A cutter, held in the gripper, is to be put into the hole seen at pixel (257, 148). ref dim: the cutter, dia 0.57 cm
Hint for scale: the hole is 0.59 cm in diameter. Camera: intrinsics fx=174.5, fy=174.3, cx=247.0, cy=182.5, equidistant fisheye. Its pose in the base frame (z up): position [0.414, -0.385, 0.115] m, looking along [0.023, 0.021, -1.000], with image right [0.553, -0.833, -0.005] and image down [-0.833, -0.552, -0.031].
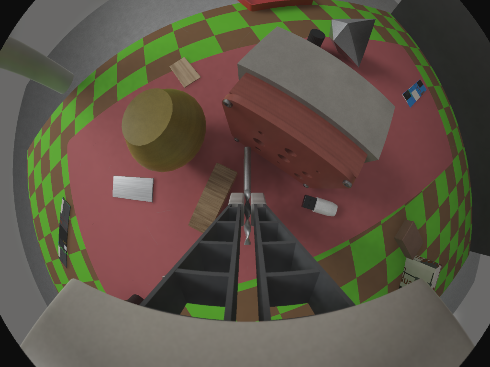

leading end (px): [247, 147]
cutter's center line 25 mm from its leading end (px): [247, 178]
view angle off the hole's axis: 77°
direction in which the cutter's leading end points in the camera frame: [0.00, -0.99, 0.10]
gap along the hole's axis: 3.7 mm
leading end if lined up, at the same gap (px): [255, 152]
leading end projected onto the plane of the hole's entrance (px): [250, 143]
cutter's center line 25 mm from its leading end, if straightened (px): [230, 173]

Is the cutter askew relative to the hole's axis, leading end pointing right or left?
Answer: left

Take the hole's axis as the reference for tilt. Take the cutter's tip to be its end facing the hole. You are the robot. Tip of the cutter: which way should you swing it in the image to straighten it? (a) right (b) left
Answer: a

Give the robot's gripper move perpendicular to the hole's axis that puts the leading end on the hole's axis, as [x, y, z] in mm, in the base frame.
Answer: [0.0, -7.4, -0.6]

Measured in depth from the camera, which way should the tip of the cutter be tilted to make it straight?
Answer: Toward the camera

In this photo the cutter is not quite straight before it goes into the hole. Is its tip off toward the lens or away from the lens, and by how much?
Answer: Away from the lens, 9°

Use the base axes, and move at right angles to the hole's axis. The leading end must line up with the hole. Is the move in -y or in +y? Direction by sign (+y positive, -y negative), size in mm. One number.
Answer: -7.4

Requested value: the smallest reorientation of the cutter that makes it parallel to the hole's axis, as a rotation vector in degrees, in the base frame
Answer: [0, -4, -34]

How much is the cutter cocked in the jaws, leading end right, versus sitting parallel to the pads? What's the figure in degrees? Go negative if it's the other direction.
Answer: 0
